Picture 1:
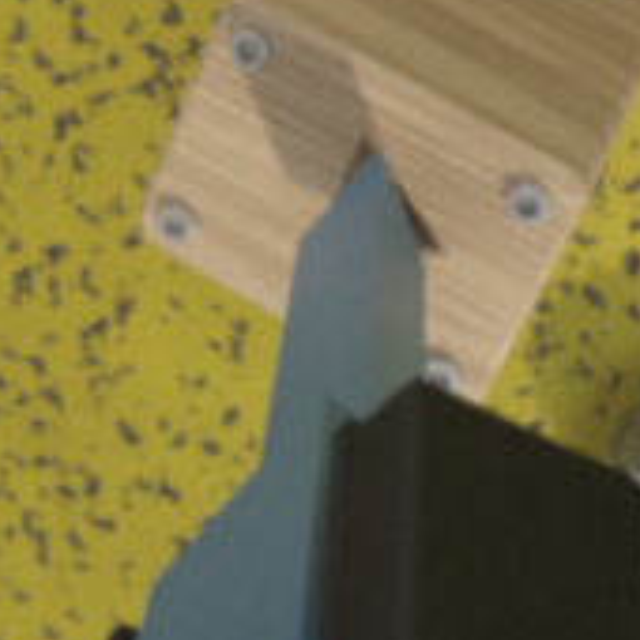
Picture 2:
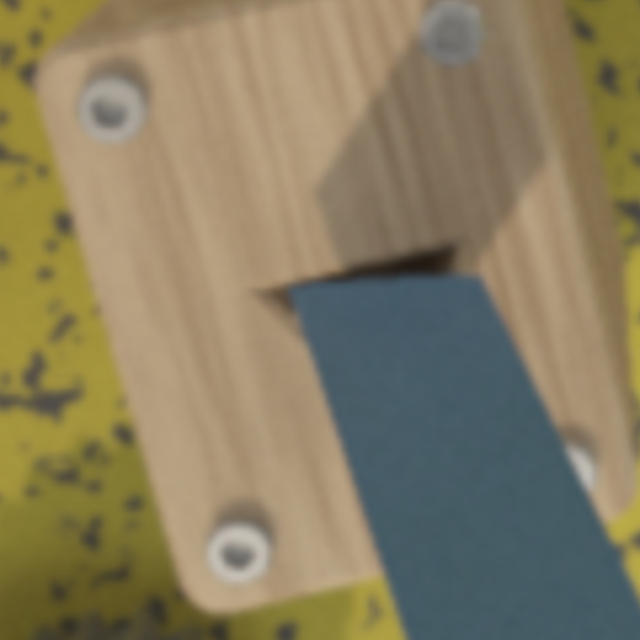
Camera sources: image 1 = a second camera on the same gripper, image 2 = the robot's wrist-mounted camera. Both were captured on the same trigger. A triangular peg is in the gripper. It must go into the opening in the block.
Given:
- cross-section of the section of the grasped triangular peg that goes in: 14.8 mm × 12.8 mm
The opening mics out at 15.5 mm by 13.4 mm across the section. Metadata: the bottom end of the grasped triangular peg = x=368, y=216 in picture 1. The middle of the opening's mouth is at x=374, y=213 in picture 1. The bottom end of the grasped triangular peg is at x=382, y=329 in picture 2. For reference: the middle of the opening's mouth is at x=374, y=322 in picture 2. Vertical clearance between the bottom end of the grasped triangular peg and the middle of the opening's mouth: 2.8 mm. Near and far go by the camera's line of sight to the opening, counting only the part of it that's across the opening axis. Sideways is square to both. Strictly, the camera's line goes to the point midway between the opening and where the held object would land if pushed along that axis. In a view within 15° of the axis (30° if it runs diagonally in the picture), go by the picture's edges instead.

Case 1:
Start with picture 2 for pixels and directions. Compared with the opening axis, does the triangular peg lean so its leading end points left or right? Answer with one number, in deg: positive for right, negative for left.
-17.7

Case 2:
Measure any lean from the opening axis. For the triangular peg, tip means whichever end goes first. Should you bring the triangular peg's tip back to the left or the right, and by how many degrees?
The right, 17.7°

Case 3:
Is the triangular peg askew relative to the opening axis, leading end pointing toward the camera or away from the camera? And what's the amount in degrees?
toward, 6.6 degrees

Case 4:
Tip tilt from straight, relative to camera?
6.6° toward the camera.

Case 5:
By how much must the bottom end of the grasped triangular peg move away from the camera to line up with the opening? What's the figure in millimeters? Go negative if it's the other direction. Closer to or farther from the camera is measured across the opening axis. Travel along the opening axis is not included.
0.6

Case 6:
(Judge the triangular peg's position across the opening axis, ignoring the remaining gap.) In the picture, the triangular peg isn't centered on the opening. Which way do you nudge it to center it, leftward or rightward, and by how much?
Leftward, 0.8 mm

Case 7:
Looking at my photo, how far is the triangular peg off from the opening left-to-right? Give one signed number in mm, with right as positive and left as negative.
+0.8 mm

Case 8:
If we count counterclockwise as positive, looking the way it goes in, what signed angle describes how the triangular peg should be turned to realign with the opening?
16.5°

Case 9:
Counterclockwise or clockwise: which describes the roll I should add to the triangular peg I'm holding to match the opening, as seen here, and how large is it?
Counterclockwise, 16.5°.
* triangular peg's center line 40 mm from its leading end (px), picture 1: x=356, y=380
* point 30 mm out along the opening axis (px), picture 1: x=275, y=345
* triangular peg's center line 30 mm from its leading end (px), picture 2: x=469, y=548
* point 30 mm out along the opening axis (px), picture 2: x=333, y=467
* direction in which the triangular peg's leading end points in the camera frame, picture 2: [-0.35, -0.38, 0.86]
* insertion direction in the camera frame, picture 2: [-0.10, -0.20, 0.97]
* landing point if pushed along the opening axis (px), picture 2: x=385, y=317
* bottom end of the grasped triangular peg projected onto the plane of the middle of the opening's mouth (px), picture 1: x=376, y=206

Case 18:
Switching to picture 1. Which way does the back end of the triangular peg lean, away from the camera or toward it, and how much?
Toward the camera, 14.9 degrees.
